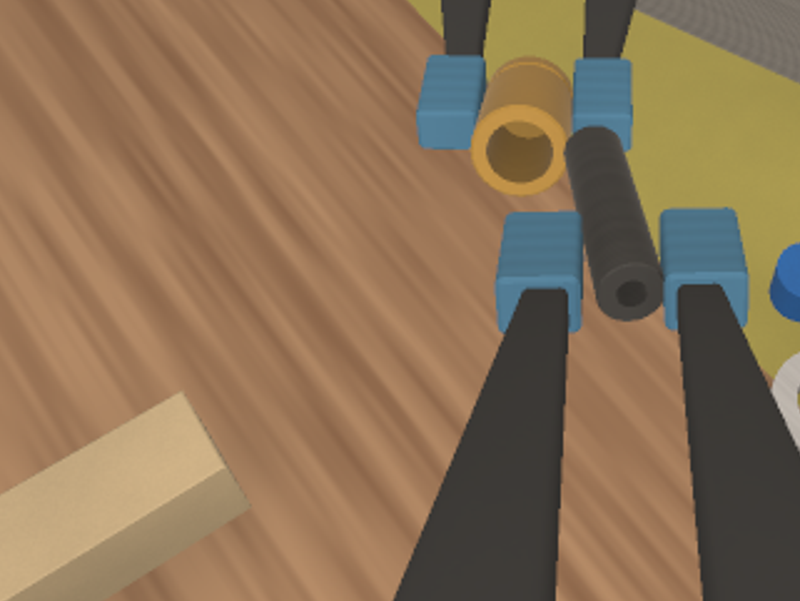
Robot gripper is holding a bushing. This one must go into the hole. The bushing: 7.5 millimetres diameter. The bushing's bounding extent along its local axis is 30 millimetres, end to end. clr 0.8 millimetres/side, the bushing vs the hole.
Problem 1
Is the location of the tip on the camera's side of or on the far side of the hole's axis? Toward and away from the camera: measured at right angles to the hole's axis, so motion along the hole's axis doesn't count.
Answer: Camera's side
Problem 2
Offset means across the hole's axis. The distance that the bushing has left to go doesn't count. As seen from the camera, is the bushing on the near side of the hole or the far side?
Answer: near
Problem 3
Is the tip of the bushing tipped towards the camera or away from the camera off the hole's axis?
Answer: Towards
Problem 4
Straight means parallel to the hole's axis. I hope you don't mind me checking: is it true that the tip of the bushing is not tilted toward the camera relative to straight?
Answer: No
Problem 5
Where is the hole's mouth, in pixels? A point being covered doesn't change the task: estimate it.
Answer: [519, 152]
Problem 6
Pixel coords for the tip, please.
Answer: [593, 151]
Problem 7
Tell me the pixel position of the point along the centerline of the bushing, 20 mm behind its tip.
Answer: [617, 239]
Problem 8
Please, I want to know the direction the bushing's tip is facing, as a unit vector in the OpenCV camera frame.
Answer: [-0.18, -0.49, 0.85]
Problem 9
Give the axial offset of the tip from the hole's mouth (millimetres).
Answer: 10.0
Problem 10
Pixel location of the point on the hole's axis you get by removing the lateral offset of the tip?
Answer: [514, 181]
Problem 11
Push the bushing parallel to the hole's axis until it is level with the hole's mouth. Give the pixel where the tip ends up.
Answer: [594, 124]
